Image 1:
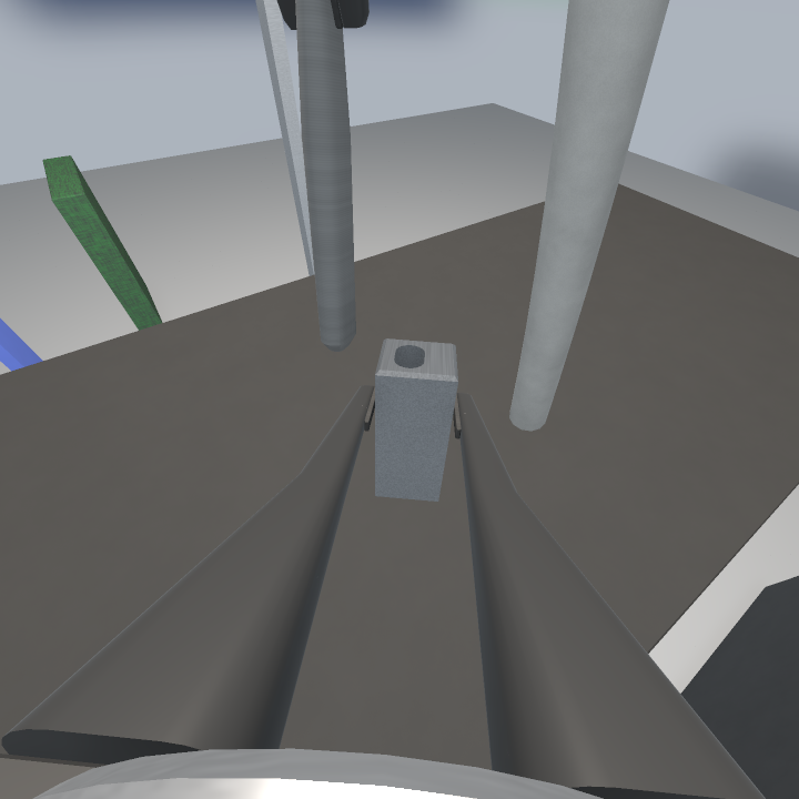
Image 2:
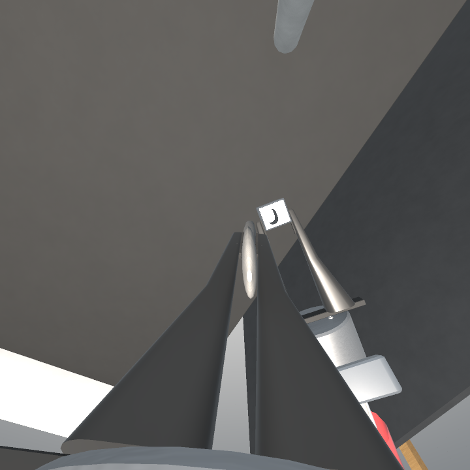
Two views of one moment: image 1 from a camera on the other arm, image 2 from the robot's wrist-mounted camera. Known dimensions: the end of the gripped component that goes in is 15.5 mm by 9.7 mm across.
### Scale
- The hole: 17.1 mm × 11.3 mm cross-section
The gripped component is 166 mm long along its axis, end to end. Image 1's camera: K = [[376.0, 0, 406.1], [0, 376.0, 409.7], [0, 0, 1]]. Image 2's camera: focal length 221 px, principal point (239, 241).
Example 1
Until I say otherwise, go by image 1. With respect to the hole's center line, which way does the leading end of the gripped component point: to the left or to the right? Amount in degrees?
0°

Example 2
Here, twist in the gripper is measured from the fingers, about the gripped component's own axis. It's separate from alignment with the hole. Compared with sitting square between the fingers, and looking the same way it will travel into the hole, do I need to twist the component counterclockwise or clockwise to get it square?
clockwise

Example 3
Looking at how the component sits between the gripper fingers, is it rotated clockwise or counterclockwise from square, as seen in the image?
Counterclockwise

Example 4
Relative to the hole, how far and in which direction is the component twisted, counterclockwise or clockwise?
It's twisted 19° clockwise.

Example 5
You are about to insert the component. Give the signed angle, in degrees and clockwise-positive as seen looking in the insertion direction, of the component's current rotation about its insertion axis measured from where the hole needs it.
+19°
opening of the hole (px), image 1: (409, 356)
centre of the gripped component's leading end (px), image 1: (339, 345)
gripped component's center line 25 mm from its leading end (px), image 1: (335, 277)
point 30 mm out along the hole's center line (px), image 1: (415, 276)
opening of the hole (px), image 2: (272, 216)
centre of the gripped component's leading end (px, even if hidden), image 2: (249, 227)
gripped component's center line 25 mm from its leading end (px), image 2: (249, 230)
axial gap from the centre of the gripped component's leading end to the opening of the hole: 3.3 mm
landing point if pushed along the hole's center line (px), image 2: (249, 227)
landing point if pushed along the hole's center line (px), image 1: (340, 353)
